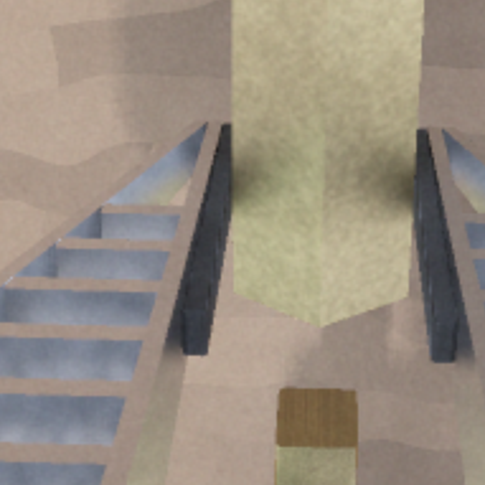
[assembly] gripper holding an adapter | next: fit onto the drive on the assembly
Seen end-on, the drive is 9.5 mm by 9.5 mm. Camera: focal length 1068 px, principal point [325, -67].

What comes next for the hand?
It's lined up and straight, so slide it straight on.
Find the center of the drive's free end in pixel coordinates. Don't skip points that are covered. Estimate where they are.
[317, 417]
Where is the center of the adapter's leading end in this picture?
[321, 266]
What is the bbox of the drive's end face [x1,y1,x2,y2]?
[274, 387, 358, 448]
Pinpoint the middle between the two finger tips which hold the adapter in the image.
[324, 141]
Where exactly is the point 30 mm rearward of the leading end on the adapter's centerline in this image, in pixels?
[327, 17]
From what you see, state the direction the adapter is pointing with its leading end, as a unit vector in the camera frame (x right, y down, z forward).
[-0.02, 0.95, 0.30]
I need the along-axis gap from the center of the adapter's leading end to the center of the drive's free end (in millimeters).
21 mm
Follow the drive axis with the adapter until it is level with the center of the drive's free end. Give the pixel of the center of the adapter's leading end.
[317, 417]
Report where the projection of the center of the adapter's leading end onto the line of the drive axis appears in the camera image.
[321, 266]
